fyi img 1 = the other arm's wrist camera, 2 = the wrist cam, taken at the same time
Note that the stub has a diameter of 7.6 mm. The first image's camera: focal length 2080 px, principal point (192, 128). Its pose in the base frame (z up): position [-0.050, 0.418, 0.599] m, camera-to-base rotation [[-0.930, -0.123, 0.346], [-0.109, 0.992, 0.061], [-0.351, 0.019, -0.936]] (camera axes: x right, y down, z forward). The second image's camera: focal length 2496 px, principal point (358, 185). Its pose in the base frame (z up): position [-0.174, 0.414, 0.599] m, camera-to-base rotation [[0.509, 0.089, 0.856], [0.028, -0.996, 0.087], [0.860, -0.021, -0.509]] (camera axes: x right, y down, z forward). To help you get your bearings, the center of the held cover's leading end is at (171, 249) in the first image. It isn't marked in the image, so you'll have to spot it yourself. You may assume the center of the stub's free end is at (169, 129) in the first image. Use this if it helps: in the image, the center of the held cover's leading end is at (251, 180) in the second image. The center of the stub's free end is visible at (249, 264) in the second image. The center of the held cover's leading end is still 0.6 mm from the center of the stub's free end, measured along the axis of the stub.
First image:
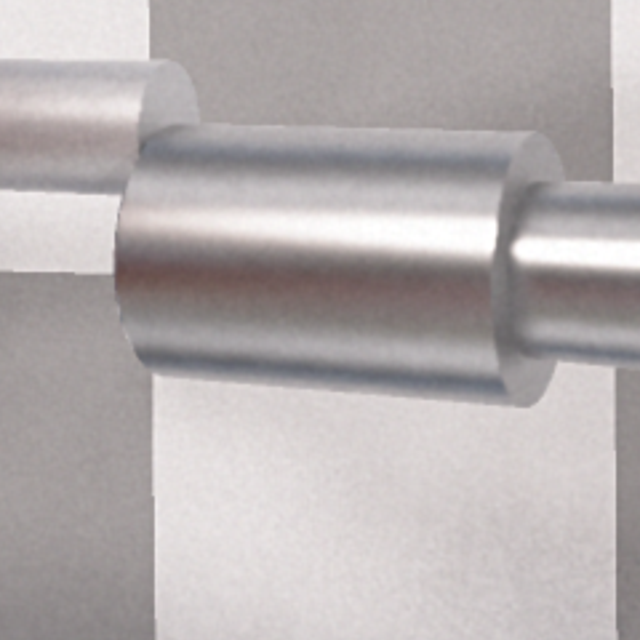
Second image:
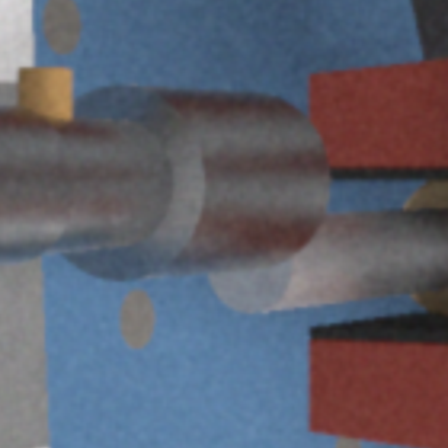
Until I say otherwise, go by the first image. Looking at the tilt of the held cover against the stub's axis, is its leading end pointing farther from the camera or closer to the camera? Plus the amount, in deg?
0°

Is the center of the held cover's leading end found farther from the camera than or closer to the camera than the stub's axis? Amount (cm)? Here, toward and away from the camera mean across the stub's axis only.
closer, 0.03 cm
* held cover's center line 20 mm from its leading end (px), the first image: (520, 269)
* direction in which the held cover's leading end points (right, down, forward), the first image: [-0.90, -0.02, 0.44]
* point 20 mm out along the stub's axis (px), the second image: (120, 275)
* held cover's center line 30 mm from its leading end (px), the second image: (48, 184)
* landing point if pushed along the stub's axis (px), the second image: (255, 180)
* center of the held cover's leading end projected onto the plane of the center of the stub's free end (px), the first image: (162, 249)

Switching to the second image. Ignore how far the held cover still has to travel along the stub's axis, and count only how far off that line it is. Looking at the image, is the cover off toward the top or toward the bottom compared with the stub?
It's off toward the top of the image.

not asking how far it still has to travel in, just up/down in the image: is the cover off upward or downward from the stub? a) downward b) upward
b

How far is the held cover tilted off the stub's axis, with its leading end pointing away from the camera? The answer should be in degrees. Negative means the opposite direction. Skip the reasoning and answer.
0
